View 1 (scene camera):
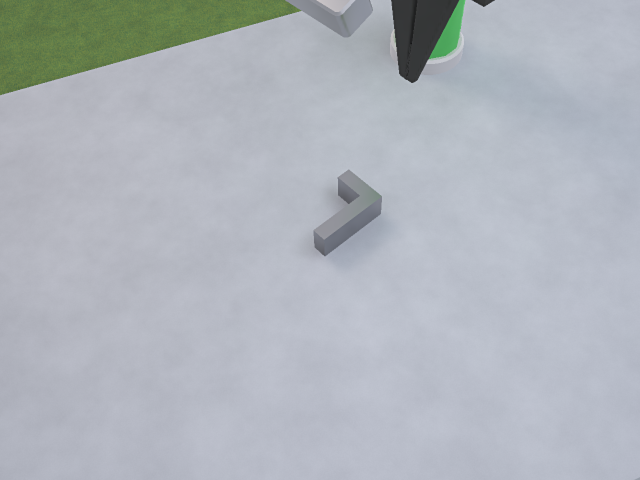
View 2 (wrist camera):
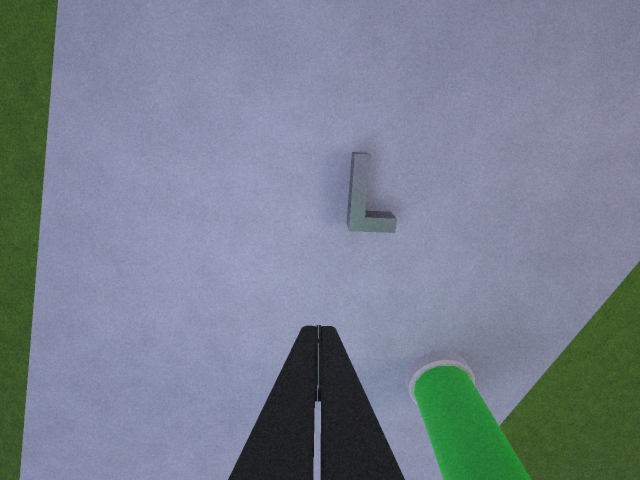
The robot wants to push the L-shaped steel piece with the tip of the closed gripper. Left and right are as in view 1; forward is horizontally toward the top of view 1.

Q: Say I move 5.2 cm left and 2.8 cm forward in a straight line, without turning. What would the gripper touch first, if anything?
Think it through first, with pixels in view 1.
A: Path of the gripper's tip: [408, 78] to [340, 55]
Height above the table: 21.6 cm to 21.6 cm
Nothing is in the way.
Answer: Nothing
